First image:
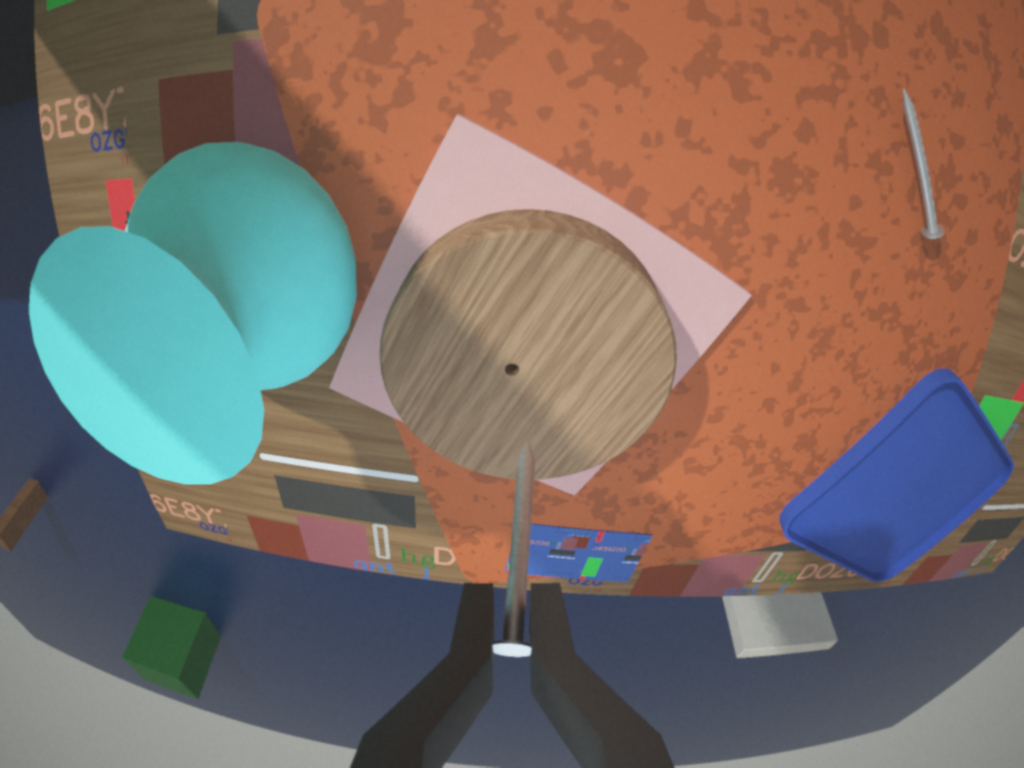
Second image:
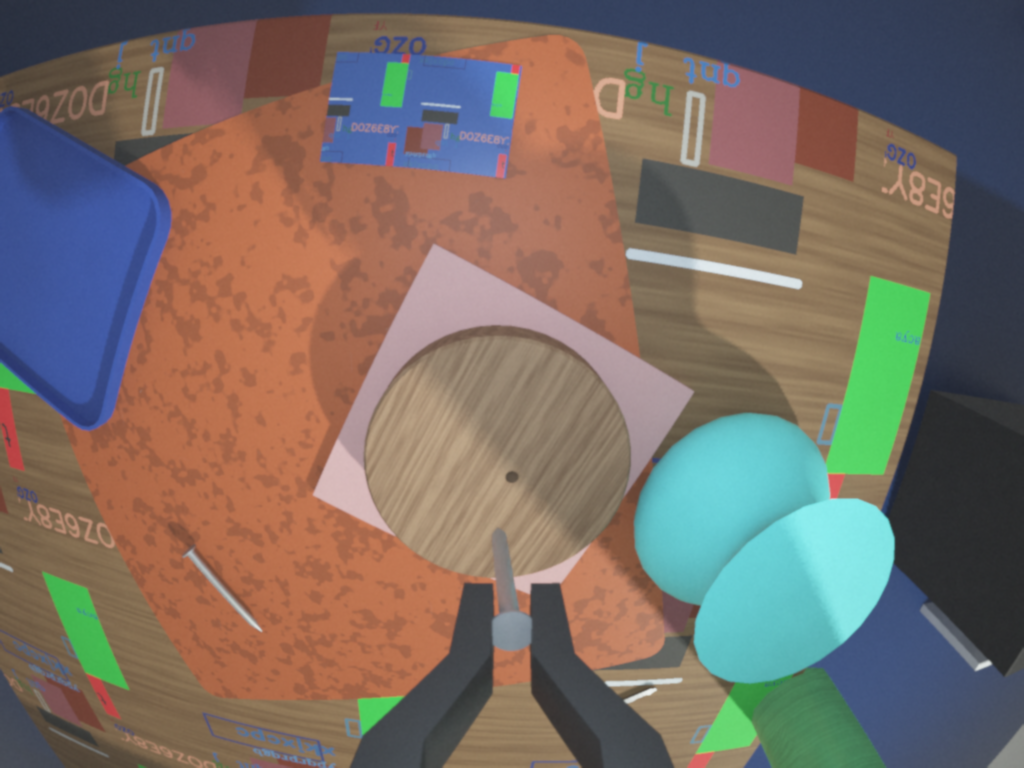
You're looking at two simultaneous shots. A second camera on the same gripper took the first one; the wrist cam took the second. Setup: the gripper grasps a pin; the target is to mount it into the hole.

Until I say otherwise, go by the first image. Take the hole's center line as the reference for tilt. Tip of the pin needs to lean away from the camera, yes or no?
Yes

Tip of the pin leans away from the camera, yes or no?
No

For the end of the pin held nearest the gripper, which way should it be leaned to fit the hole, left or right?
right
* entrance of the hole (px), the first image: [512, 369]
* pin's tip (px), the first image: [527, 441]
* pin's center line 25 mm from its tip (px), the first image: [523, 505]
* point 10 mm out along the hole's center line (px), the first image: [511, 384]
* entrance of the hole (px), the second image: [511, 477]
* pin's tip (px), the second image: [497, 528]
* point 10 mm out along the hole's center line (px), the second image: [512, 487]
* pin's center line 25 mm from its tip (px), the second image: [501, 556]
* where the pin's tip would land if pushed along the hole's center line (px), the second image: [496, 477]
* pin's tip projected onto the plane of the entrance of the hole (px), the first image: [529, 369]
